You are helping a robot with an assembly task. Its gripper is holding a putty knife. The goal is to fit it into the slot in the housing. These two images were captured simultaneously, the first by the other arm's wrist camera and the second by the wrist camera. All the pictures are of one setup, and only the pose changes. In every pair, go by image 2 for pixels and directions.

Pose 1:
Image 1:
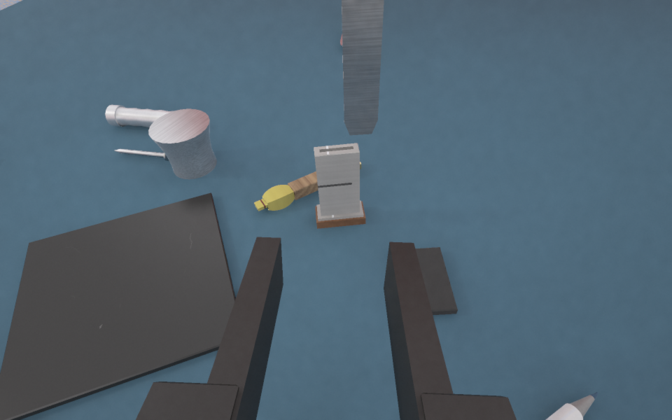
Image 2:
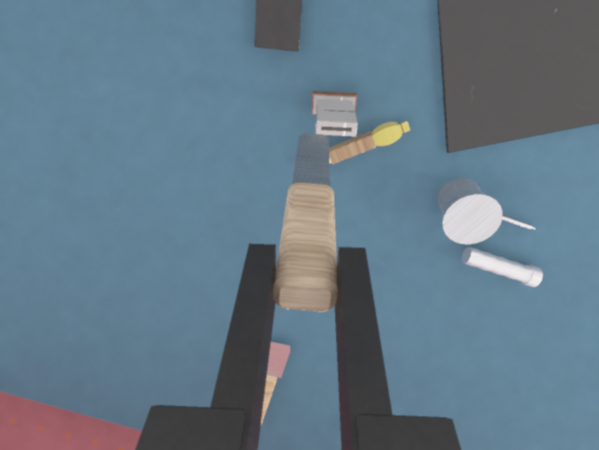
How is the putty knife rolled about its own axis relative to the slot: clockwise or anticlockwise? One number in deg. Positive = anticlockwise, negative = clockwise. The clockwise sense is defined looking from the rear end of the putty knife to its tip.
-2
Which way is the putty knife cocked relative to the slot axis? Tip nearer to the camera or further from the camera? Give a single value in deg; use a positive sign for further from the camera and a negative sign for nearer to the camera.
0
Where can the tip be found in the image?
(314,134)

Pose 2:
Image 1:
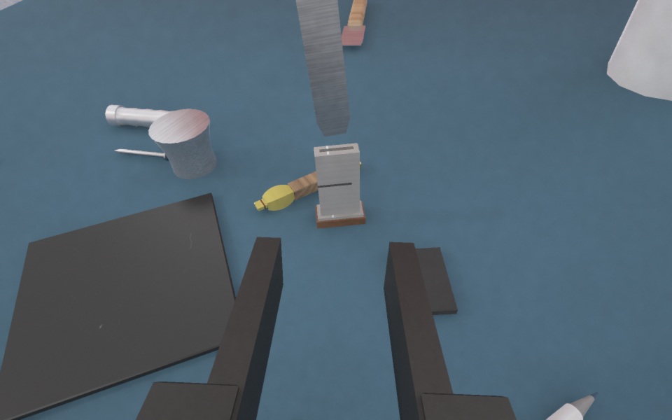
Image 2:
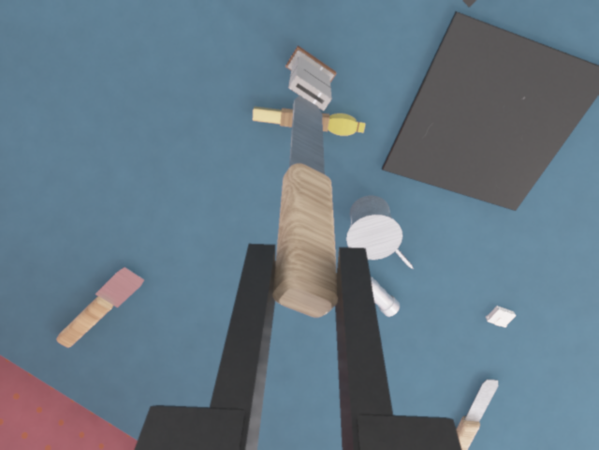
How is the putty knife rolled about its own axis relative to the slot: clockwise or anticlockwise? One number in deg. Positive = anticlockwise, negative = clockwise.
2
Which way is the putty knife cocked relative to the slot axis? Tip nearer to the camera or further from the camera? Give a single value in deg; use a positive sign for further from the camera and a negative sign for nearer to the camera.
-6
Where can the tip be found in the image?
(308,101)
